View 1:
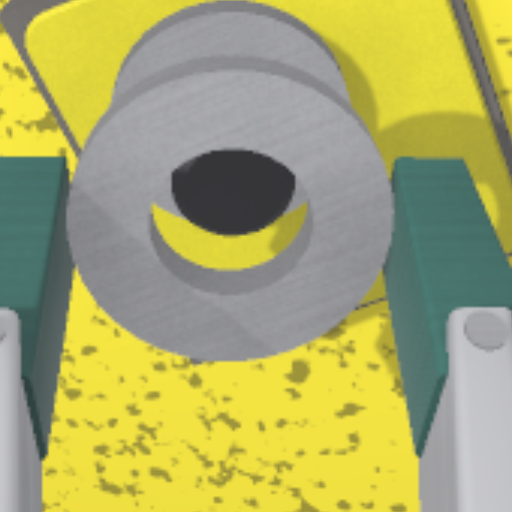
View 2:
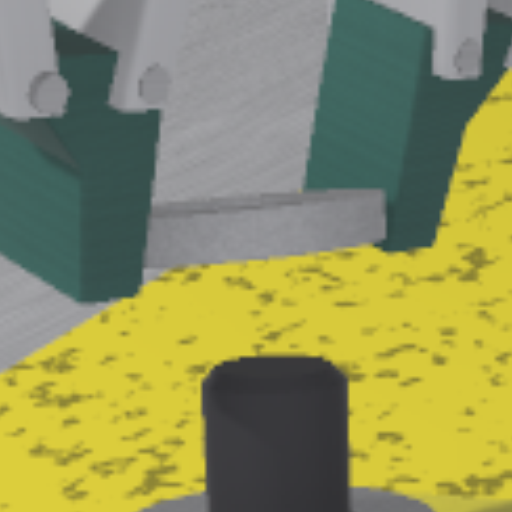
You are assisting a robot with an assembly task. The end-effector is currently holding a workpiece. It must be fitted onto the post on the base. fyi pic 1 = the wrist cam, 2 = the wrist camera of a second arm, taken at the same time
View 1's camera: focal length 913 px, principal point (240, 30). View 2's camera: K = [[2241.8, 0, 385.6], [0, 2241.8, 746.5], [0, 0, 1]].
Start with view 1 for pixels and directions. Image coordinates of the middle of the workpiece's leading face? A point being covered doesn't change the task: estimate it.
(230, 201)

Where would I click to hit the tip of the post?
(233, 190)

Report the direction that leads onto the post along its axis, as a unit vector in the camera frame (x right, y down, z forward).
[-0.03, -0.39, 0.92]

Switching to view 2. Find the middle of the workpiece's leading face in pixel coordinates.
(225, 251)

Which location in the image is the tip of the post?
(273, 365)

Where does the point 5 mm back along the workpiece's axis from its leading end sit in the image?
(221, 213)

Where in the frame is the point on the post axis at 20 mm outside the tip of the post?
(266, 214)

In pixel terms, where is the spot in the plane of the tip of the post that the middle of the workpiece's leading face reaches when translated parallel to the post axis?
(230, 360)

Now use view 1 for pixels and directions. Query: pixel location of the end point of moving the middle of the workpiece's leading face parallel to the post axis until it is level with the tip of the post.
(228, 148)

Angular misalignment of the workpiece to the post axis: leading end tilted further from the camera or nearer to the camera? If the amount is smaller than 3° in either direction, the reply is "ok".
further

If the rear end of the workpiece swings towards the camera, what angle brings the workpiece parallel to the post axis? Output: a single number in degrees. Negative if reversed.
-5.0

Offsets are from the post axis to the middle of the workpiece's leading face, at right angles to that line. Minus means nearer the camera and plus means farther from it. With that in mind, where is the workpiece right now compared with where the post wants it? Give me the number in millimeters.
-8 mm

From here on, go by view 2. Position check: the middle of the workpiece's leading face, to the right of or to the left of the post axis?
left

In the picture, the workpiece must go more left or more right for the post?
More right
